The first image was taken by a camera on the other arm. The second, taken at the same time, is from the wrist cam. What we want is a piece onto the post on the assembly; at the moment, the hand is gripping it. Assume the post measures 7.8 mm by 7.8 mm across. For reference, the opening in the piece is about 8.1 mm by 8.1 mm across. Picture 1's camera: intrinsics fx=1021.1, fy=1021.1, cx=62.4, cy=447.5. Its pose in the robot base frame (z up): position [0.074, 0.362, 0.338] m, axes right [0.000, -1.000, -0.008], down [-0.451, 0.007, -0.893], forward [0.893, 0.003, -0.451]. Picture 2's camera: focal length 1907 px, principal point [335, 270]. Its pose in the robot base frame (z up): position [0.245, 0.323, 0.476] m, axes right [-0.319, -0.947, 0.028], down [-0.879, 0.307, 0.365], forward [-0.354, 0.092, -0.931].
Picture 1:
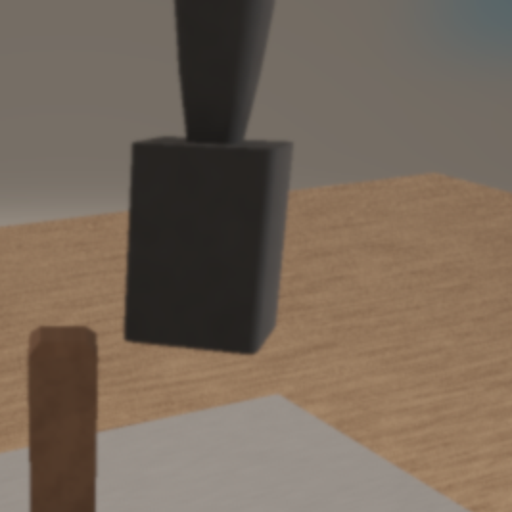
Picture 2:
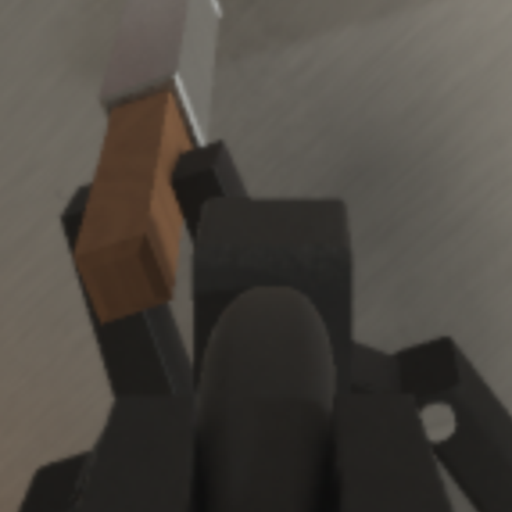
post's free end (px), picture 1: [62, 333]
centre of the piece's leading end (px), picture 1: [201, 334]
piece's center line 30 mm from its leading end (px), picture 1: [222, 39]
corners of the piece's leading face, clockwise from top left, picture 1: [120, 342], [154, 314], [277, 326], [256, 356]
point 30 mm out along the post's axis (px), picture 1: [62, 49]
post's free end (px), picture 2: [122, 283]
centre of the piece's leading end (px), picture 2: [275, 267]
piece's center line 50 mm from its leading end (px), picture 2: [267, 434]
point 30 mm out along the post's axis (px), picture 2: [98, 412]
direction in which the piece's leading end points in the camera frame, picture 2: [-0.02, -0.25, 0.97]
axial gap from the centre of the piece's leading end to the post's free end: 1.1 mm
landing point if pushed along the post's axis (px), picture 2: [275, 263]
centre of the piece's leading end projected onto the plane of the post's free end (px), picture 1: [201, 343]

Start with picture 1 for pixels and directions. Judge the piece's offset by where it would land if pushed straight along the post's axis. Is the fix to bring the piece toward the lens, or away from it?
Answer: Away from the lens, 2.0 mm.

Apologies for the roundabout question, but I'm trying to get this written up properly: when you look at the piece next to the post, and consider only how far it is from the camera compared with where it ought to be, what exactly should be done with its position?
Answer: Move it farther from the camera

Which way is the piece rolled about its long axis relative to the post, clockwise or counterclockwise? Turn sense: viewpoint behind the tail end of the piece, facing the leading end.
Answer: clockwise

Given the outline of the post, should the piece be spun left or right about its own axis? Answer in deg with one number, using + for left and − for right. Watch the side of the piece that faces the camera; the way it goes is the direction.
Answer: -19

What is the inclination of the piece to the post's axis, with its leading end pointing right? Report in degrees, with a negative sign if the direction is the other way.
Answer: -1

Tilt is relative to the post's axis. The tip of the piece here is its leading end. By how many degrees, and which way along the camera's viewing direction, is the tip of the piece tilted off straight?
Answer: 7° toward the camera

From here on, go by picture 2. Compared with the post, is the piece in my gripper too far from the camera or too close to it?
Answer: It's too close to the camera.

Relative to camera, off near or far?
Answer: Near

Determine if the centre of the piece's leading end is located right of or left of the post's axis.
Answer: right

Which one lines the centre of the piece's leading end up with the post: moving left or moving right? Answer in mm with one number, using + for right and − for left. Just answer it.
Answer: -15.1
